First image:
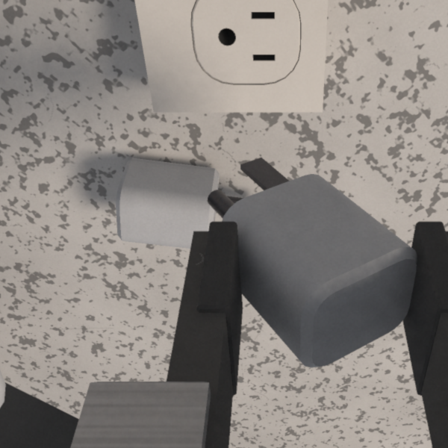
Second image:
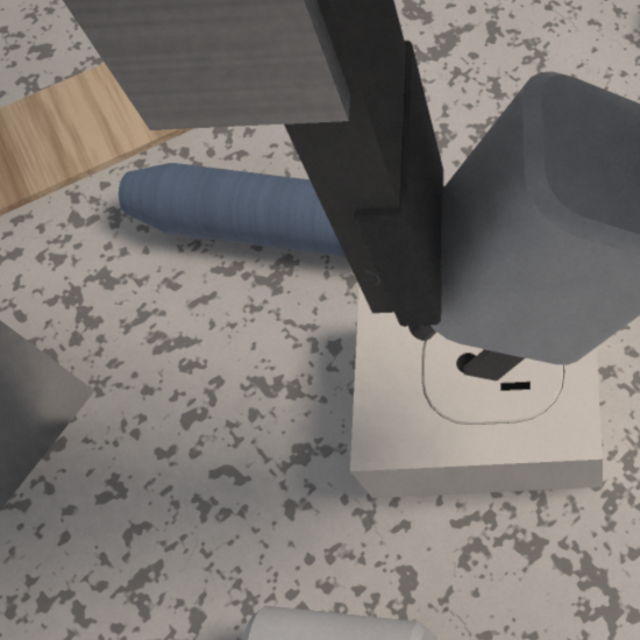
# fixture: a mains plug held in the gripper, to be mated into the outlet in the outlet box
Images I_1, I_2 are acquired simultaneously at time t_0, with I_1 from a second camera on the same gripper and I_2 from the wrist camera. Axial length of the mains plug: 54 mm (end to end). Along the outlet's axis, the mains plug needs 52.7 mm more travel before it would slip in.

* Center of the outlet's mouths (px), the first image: [246, 37]
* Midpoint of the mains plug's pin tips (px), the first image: [234, 189]
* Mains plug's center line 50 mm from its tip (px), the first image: [352, 302]
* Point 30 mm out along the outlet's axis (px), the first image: [241, 83]
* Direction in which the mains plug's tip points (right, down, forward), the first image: [-0.55, -0.57, 0.61]
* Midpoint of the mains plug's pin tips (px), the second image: [452, 336]
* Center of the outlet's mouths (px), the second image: [493, 361]
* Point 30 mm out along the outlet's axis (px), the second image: [477, 302]
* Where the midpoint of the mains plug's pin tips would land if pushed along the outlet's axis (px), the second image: [486, 436]
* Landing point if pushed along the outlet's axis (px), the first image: [244, 93]
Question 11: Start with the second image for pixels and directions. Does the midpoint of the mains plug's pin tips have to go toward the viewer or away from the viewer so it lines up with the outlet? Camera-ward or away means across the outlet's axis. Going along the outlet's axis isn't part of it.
Away
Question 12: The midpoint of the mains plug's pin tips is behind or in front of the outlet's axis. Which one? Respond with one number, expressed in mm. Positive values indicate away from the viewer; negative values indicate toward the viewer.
-17.2
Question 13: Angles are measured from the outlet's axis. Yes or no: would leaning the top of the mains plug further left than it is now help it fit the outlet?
yes
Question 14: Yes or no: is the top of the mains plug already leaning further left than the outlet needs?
no
